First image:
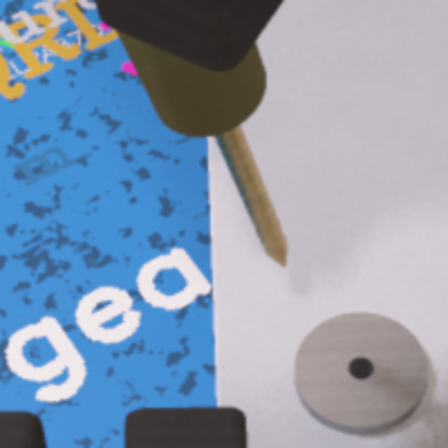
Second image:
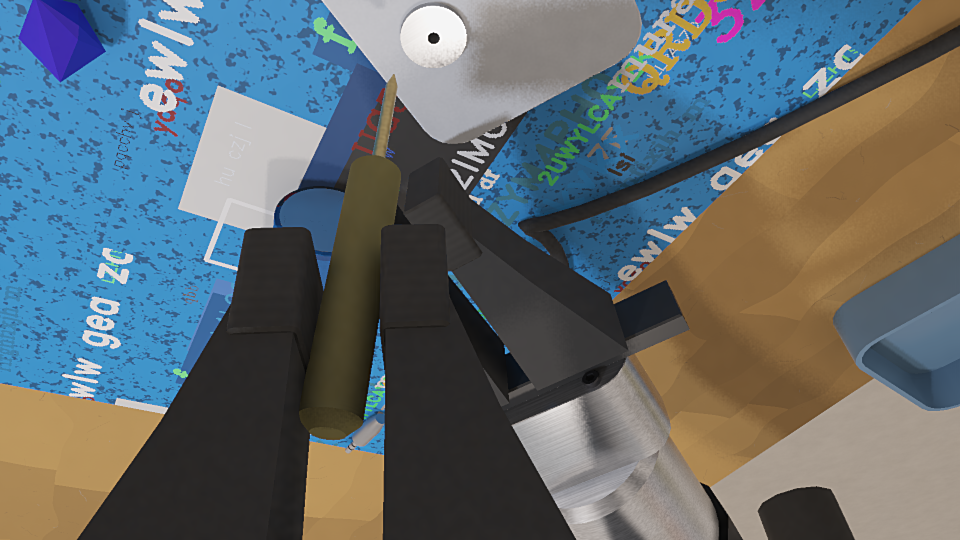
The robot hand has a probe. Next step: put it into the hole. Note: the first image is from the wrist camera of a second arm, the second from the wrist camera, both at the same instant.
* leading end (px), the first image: (284, 266)
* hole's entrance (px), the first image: (361, 368)
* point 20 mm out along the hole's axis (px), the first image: (366, 251)
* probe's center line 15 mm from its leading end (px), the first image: (245, 174)
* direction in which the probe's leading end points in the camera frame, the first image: [0.18, 0.35, 0.92]
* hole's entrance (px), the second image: (433, 38)
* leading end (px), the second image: (393, 74)
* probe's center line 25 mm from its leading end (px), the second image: (376, 168)
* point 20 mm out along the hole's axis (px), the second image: (437, 89)
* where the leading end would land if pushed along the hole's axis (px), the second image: (394, 41)
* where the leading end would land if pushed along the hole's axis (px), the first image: (287, 341)
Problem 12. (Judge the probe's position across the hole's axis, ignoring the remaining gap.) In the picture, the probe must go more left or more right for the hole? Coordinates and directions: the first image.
More right
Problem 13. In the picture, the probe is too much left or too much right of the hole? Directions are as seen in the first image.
Too much left
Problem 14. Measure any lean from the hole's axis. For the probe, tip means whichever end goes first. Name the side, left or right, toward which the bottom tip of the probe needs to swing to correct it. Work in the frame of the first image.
left
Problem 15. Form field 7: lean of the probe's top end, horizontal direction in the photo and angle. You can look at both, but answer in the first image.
Left, 10.7°
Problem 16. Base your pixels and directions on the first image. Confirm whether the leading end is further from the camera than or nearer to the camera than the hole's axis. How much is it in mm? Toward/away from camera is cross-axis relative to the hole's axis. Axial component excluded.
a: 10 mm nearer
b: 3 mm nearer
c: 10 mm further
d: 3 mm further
d
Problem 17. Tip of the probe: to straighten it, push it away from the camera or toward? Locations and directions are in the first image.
Toward
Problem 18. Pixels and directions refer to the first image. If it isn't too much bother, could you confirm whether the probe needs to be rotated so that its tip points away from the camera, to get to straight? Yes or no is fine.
No
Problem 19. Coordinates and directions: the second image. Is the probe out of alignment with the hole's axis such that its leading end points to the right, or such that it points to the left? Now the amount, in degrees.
right, 7.1°
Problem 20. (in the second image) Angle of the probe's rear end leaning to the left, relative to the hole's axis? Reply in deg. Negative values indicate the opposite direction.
7.1
